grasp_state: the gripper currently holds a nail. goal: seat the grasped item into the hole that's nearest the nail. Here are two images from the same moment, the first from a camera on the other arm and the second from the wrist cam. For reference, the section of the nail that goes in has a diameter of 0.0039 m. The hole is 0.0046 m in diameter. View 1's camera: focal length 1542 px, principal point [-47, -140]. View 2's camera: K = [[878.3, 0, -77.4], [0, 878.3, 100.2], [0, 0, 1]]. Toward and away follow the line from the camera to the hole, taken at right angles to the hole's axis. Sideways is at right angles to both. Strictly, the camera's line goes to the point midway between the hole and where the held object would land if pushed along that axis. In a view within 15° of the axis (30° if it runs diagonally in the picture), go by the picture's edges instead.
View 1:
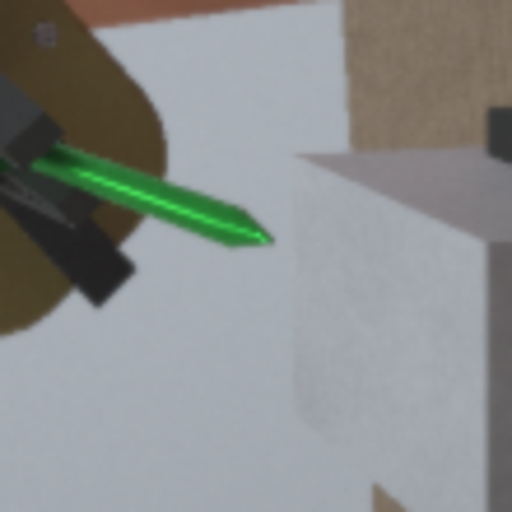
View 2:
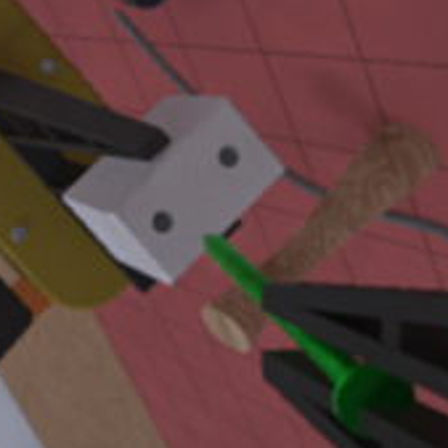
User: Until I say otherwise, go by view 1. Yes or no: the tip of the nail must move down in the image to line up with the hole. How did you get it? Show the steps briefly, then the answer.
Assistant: Tip at [271, 241], hole at [373, 286]
Gap along the axis ≈ 19.3 mm
Pushed straight in, it lands at [369, 301]
Its miss has a component of 14.2 px down in the image
Scale that way ≈ 12.87 px/mm
Offset = 14.2 / 12.87 = 1.1 mm
Answer: No
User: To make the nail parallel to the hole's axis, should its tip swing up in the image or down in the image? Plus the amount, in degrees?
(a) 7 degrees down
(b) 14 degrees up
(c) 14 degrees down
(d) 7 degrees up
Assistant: a
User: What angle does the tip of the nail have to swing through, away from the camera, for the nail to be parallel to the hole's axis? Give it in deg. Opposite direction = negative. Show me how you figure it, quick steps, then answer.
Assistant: Tip at [271, 241]
30 mm back along its center line: [108, 180]
If it were straight, that would be at [163, 174]
The difference has a component of 47.3 px towards the camera
At about 8.74 px/mm, that's 47.3 / 8.74 = 5.4 mm
Its back end leans asin(5.4 / 30) = 10° that way, so its tip points away from the camera
Answer: -10
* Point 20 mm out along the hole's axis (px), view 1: [272, 227]
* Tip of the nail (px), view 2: [204, 235]
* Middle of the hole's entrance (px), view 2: [162, 222]
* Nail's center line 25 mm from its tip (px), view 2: [258, 286]
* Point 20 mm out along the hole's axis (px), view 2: [211, 239]
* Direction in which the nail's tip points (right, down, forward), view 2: [0.00, -0.15, 0.99]
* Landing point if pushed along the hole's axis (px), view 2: [158, 219]
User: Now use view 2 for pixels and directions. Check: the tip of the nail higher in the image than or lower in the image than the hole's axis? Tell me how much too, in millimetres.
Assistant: 0.2 mm higher
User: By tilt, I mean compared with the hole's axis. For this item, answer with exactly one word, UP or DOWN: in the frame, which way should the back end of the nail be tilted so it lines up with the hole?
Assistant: UP
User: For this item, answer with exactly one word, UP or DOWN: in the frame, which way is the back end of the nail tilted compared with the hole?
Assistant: DOWN
